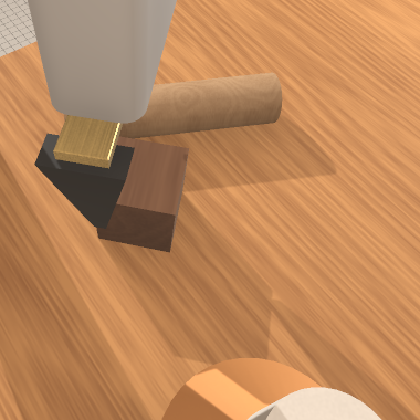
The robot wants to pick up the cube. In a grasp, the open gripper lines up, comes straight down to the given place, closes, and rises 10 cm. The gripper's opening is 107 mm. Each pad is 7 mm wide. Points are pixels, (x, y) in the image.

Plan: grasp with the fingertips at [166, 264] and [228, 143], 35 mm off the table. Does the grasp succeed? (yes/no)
no
